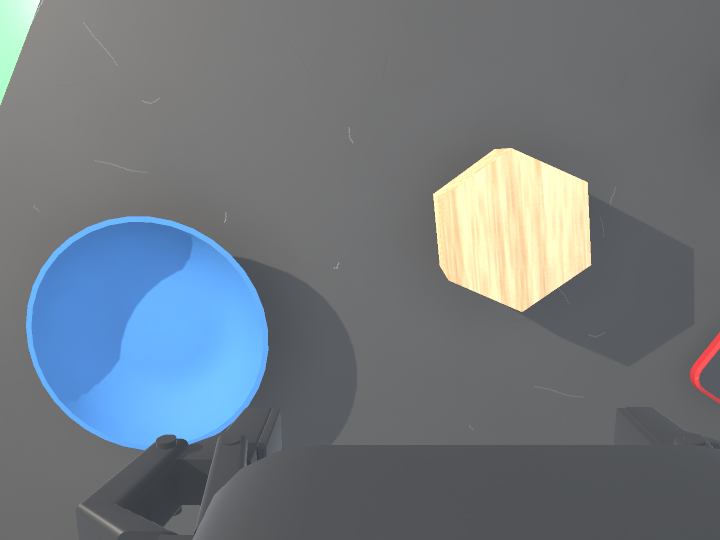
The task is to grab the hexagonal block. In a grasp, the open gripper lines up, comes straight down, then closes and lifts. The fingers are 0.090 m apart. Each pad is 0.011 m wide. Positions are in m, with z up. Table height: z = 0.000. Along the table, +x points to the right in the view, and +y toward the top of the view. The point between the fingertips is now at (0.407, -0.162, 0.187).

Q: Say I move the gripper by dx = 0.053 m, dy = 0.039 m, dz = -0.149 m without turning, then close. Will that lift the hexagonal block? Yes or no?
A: Yes

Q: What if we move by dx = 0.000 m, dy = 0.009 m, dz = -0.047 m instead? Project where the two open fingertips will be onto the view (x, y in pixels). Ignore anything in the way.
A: (302, 342) and (561, 340)

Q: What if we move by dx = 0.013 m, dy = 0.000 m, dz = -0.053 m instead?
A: (339, 361) and (590, 360)

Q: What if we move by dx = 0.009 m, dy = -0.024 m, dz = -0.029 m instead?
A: (324, 454) and (600, 454)

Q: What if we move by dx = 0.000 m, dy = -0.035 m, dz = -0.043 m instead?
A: (303, 463) and (556, 463)
